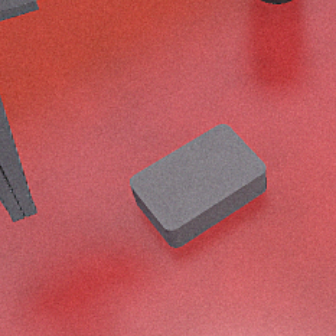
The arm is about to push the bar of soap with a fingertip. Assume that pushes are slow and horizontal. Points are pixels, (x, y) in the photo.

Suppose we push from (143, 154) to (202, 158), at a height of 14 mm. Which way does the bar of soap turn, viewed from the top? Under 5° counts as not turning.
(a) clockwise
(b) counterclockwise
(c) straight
a
